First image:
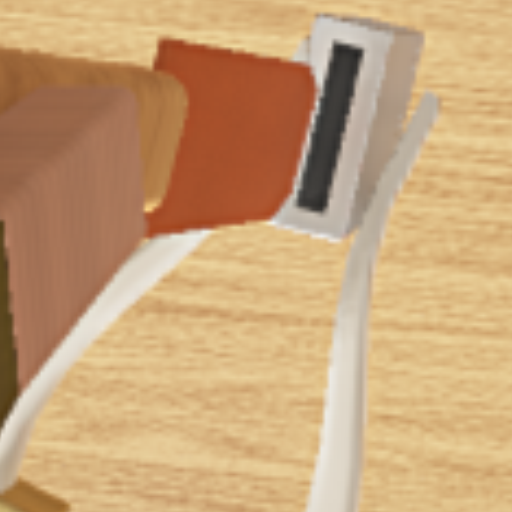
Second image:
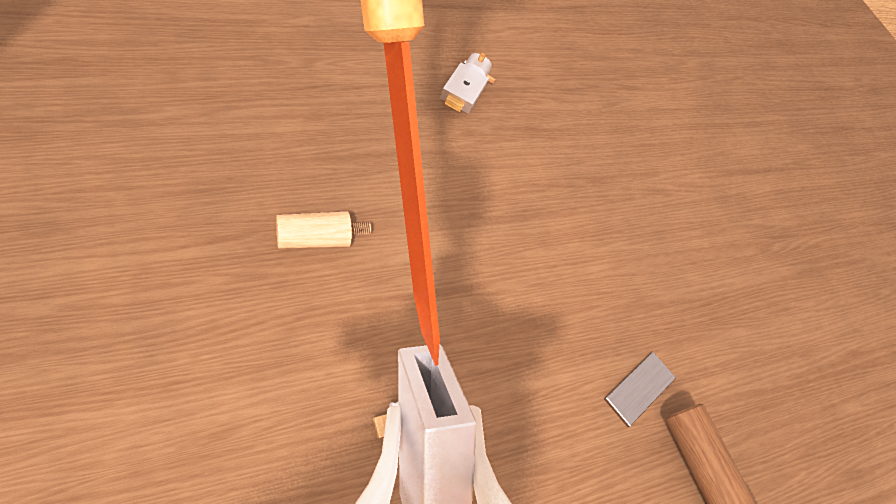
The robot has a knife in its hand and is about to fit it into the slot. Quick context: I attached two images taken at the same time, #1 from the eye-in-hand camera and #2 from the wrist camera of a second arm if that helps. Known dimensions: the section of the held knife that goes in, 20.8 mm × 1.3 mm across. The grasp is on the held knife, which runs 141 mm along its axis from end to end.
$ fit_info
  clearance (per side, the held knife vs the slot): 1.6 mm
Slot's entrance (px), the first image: (329, 128)
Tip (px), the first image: (303, 141)
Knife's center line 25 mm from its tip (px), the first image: (248, 141)
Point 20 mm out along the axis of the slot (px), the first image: (305, 135)
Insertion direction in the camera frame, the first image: [0.01, -0.08, 1.00]
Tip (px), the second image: (429, 347)
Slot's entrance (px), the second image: (433, 381)
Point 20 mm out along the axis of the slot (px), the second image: (435, 303)
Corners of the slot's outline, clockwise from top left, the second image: (413, 353), (431, 351), (457, 414), (436, 417)
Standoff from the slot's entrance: 10 mm
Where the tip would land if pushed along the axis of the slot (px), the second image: (428, 387)
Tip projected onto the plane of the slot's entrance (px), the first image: (315, 137)
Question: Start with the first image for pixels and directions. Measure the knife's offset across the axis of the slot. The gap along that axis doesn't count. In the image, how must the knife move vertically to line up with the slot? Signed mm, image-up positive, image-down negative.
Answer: +1 mm
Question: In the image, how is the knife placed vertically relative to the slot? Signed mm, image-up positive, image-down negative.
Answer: -1 mm
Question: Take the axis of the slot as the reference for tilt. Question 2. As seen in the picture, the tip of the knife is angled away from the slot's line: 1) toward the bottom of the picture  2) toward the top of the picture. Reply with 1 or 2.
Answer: 1
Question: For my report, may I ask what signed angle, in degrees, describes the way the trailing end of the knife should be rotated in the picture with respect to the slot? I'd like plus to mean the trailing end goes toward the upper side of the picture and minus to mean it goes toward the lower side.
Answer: -4°
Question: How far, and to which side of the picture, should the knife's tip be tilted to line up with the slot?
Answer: 5° to the left
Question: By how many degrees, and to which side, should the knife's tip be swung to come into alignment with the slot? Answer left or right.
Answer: 5 degrees, left
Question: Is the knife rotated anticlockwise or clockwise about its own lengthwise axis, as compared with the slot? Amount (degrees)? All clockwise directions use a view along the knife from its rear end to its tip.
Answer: 1 degree clockwise
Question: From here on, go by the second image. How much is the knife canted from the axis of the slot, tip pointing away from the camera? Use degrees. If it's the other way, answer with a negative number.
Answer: -1
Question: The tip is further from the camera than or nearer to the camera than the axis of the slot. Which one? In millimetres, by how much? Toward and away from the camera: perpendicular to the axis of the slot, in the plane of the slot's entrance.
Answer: 2 mm nearer
